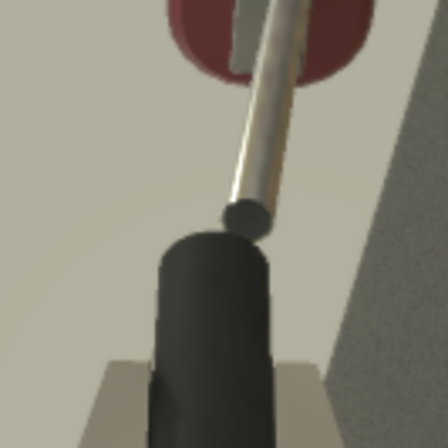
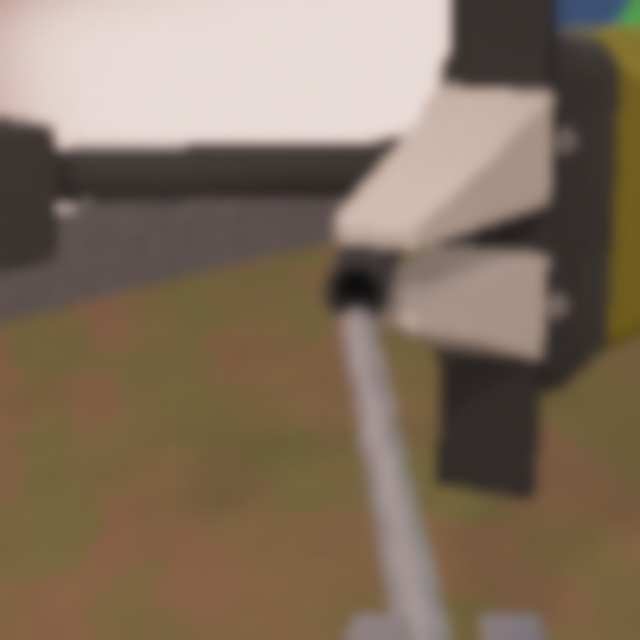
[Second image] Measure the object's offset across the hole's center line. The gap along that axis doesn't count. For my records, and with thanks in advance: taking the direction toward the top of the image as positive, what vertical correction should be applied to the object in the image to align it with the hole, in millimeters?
+3.3 mm

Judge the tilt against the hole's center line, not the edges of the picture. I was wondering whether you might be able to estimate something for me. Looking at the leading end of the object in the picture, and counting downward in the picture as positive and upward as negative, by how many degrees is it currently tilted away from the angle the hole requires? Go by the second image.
-7°

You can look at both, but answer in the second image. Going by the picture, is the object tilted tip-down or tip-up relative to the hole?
tip-up

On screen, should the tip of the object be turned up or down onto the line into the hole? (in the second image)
down

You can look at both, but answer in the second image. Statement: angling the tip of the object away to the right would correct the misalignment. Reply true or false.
true
